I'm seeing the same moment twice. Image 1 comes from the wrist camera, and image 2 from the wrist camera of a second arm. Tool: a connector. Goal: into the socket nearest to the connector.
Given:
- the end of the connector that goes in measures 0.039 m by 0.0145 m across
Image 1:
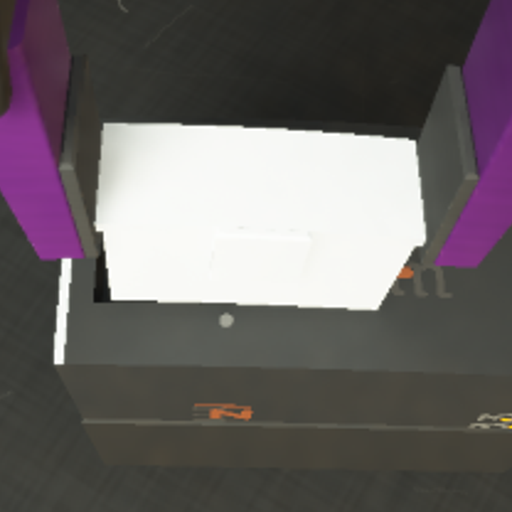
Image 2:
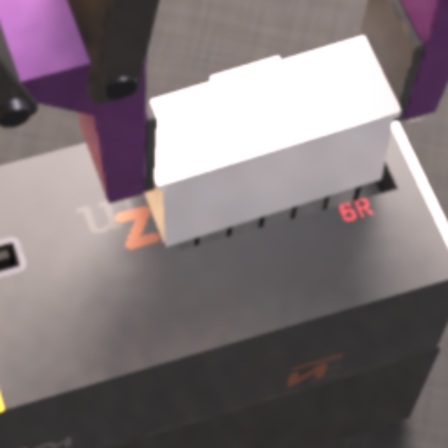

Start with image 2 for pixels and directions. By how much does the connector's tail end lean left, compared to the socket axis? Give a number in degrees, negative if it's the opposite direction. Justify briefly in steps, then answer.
Bottom at x=259, y=178
20 mm back along its center line: x=262, y=119
If it were straight, that would be at x=268, y=117
The difference has a component of 5.4 px left
At about 6.23 px/mm, that's 5.4 / 6.23 = 0.9 mm
Its tail end leans asin(0.9 / 20) = 3° that way, so its bottom points right
So: 3
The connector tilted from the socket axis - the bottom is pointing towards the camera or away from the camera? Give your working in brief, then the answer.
Bottom at x=259, y=178
20 mm back along its center line: x=262, y=119
If it were straight, that would be at x=268, y=117
The difference has a component of 3.7 px towards the camera
At about 5.23 px/mm, that's 3.7 / 5.23 = 0.7 mm
Its tail end leans asin(0.7 / 20) = 2° that way, so its bottom points away from the camera
So: Away
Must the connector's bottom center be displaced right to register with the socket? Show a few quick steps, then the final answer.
Bottom at x=259, y=178, socket at x=275, y=182
Gap along the axis ≈ 1.3 mm
Pushed straight in, it lands at x=258, y=181
Its miss has a component of 16.5 px left
Scale that way ≈ 5.81 px/mm
Offset = 16.5 / 5.81 = 2.8 mm
So: Yes
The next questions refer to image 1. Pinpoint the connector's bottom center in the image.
x=245, y=260
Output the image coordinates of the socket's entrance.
x=227, y=257
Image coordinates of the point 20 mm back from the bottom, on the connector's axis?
x=260, y=191
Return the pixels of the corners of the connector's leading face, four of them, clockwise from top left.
x=117, y=214, x=370, y=225, x=376, y=310, x=112, y=300
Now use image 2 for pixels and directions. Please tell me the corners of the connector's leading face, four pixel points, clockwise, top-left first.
x=138, y=176, x=348, y=111, x=380, y=180, x=165, y=247
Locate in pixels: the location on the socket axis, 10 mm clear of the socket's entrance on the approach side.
x=280, y=153
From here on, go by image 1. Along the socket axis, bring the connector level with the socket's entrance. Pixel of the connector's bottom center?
x=245, y=263
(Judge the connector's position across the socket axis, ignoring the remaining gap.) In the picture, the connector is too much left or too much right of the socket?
Too much right
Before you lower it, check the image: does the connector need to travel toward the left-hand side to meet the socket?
Yes
